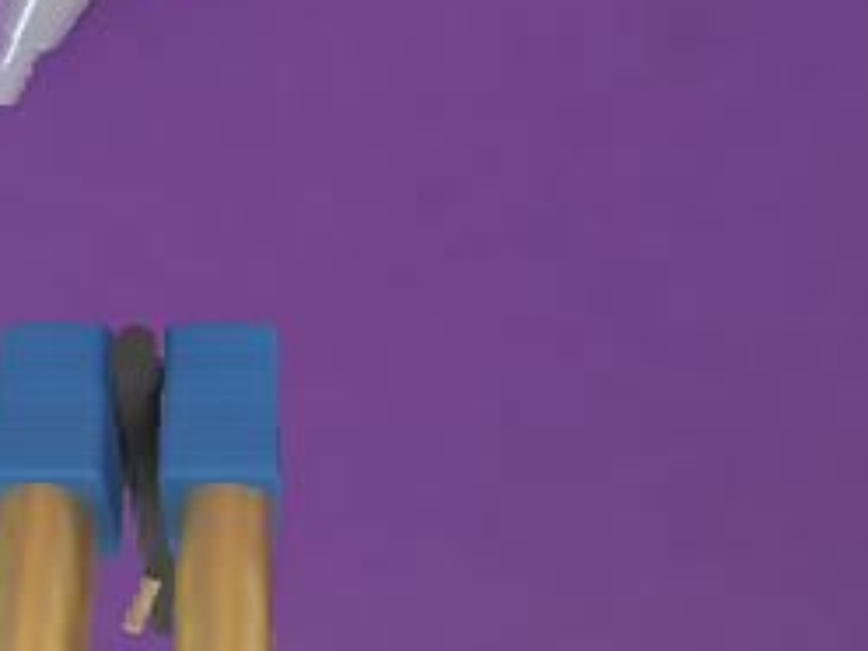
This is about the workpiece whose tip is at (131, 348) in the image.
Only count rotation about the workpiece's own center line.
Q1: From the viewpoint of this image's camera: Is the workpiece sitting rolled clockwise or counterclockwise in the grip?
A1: clockwise

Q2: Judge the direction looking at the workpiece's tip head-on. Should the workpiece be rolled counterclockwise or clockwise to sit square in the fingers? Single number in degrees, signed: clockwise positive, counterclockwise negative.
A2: -20

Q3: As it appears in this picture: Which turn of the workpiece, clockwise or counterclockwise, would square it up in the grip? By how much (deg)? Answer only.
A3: counterclockwise, 20°

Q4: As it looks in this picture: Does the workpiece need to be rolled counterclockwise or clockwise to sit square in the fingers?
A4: counterclockwise
